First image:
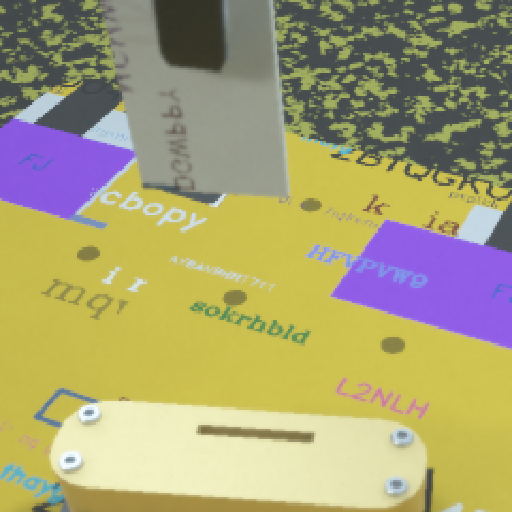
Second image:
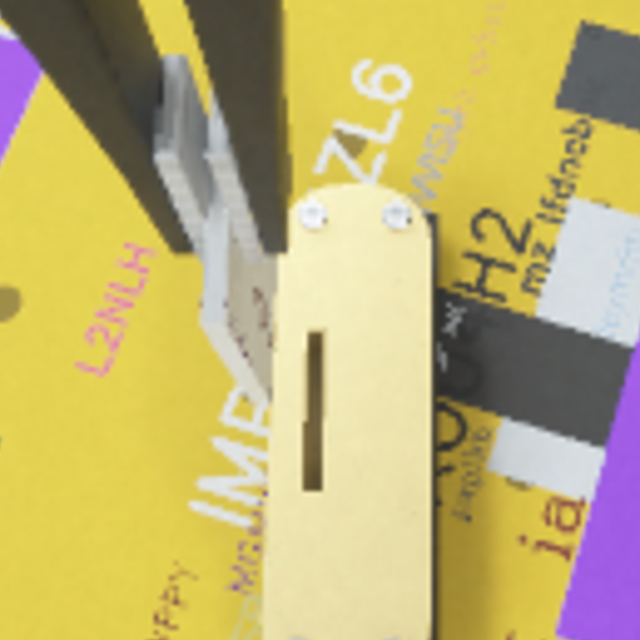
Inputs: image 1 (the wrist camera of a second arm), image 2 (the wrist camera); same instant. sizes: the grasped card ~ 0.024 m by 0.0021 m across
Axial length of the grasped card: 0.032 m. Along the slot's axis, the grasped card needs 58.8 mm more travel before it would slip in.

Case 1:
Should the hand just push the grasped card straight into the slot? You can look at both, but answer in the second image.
Yes. It's lined up and straight, so slide it straight in.

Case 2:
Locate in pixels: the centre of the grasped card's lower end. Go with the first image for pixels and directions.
[216, 190]

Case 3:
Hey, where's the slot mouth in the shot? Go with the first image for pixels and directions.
[255, 433]

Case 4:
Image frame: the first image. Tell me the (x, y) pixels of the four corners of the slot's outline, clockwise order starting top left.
[198, 424], [314, 432], [312, 442], [195, 434]

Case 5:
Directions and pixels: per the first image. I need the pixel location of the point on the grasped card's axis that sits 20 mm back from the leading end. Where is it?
[198, 72]

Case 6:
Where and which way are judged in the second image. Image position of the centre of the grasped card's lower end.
[267, 297]

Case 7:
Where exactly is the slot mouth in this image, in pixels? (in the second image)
[314, 408]

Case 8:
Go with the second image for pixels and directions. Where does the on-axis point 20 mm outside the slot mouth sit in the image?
[301, 378]

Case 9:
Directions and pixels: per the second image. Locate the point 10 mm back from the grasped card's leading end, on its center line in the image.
[254, 269]

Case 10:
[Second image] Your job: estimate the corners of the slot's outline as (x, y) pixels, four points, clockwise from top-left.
[307, 329], [326, 329], [321, 491], [301, 491]

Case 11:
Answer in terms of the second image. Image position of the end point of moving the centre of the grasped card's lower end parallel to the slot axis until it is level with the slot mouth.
[314, 409]

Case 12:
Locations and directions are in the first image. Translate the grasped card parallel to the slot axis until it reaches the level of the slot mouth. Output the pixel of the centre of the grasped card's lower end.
[255, 433]
